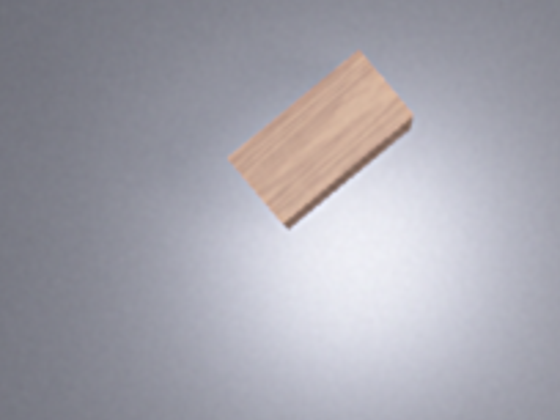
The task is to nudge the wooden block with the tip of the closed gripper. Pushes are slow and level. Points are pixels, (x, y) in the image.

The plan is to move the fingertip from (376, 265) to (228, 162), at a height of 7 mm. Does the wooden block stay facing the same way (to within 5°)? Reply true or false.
false
